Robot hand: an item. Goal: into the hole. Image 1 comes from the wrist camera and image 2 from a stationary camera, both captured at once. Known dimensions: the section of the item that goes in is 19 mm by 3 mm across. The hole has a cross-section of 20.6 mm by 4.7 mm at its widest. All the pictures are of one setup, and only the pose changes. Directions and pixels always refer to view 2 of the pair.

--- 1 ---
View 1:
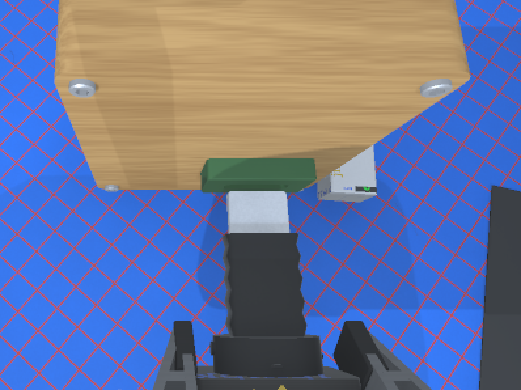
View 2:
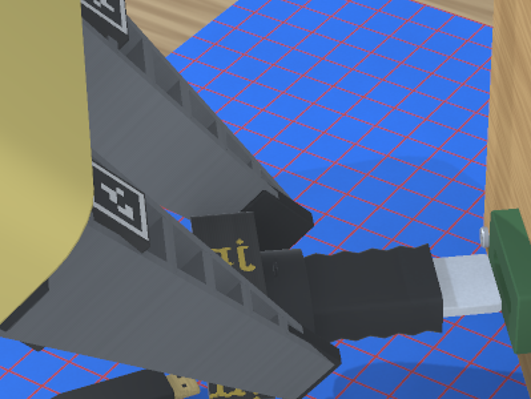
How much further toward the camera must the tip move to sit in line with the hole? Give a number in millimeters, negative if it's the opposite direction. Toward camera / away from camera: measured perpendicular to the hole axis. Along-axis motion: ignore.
0.0
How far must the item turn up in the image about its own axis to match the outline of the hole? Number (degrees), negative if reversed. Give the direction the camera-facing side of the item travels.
0
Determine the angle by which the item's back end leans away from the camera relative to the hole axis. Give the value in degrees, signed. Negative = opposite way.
0
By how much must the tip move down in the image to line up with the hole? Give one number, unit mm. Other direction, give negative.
0.0
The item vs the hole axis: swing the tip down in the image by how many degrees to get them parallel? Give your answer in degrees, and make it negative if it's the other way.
0
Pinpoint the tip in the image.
(494, 282)
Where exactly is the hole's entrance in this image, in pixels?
(502, 281)
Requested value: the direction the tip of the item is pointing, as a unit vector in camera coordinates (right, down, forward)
[0.99, -0.09, 0.11]

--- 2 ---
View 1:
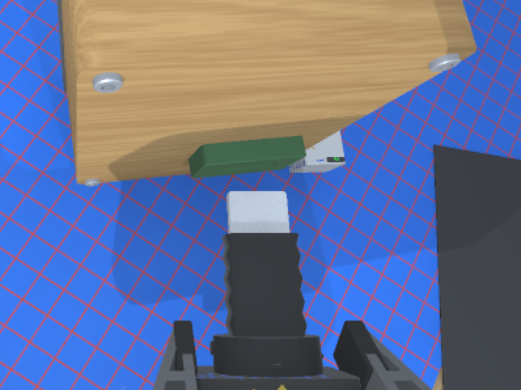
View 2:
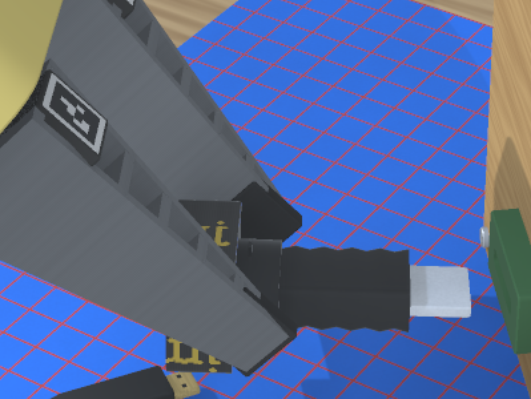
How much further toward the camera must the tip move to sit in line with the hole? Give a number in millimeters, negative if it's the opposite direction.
-1.0
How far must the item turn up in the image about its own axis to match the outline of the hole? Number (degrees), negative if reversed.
-9
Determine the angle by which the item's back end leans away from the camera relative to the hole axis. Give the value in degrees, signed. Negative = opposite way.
5
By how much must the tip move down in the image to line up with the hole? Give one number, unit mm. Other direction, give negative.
-1.7
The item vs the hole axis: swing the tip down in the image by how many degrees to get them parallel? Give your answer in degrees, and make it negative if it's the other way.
-7
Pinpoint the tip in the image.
(469, 292)
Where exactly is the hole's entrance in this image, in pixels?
(502, 281)
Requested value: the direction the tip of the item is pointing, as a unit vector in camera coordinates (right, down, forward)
[1.00, 0.03, 0.02]

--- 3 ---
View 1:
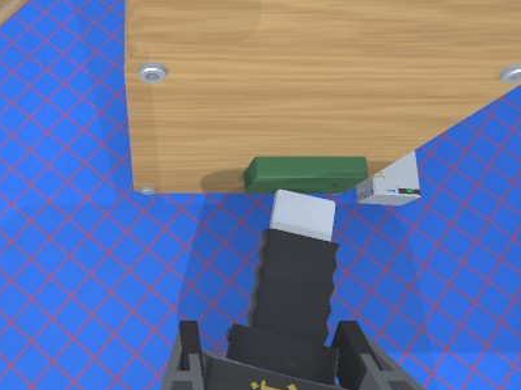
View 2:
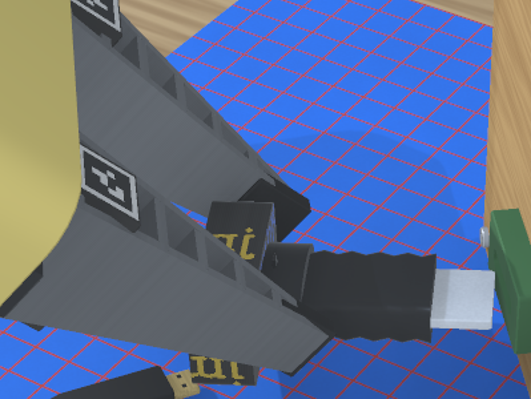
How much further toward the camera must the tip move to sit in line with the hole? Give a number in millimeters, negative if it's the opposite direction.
1.1
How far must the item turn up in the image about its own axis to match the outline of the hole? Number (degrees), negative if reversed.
0
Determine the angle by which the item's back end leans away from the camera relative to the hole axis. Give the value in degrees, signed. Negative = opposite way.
12
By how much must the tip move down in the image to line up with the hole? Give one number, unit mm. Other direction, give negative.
-4.1
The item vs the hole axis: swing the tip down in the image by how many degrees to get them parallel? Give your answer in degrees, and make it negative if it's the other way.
-7
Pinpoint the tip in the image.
(493, 299)
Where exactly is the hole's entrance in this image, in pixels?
(502, 281)
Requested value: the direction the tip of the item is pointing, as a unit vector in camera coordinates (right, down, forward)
[0.99, 0.03, -0.10]
